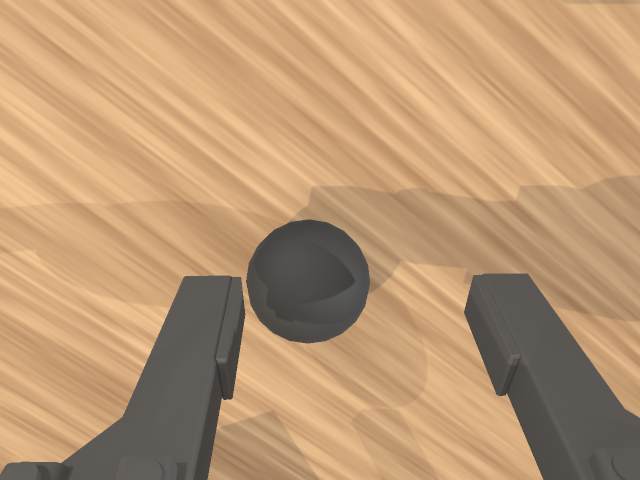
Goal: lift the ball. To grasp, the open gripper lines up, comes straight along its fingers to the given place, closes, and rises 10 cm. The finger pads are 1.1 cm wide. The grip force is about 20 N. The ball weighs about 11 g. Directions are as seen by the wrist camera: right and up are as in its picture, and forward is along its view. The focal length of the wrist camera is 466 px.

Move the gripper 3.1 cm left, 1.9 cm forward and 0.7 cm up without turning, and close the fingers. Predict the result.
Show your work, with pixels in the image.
Open fingertips: [131, 259] and [320, 258]
Their height above the table: 2.2 cm
Way in: a finger hits the ball at [323, 305].
Answer: A finger hits the ball on the way in.
